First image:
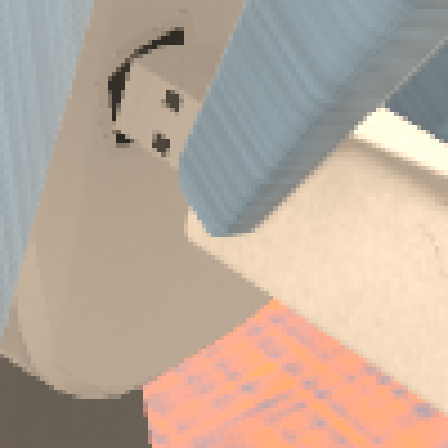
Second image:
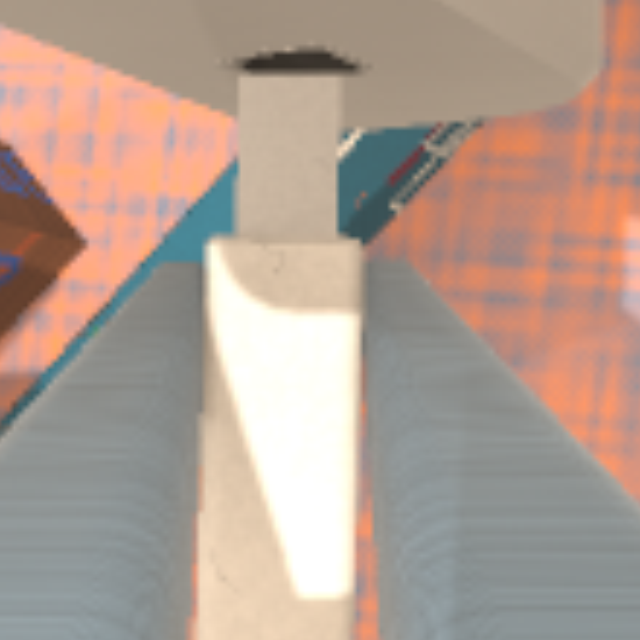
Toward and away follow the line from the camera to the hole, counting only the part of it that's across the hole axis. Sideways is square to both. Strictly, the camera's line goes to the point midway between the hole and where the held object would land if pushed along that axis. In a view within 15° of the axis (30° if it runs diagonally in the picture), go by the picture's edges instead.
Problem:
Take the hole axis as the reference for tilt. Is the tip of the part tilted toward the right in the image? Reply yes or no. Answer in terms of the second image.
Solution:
yes
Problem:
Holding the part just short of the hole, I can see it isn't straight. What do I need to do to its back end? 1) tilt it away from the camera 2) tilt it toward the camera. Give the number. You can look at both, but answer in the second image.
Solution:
2
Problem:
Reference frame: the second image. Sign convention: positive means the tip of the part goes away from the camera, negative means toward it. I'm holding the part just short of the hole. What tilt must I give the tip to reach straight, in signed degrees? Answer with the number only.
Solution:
3
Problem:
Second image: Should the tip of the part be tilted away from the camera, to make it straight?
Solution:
Yes
